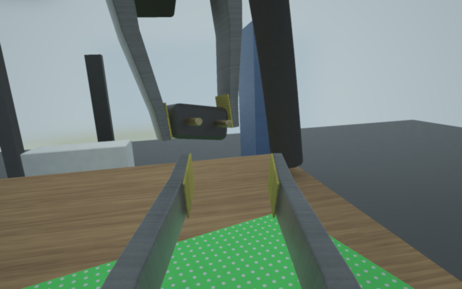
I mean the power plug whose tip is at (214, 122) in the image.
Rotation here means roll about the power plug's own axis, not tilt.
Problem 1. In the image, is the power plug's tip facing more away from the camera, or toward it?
Toward

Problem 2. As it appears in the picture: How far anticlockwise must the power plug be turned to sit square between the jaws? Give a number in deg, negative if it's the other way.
13

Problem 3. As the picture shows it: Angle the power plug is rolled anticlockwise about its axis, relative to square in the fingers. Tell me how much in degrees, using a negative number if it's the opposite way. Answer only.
-13

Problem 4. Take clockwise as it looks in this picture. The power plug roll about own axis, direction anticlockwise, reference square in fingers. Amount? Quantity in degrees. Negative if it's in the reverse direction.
-13

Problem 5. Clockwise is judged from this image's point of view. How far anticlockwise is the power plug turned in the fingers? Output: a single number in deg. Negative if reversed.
-13
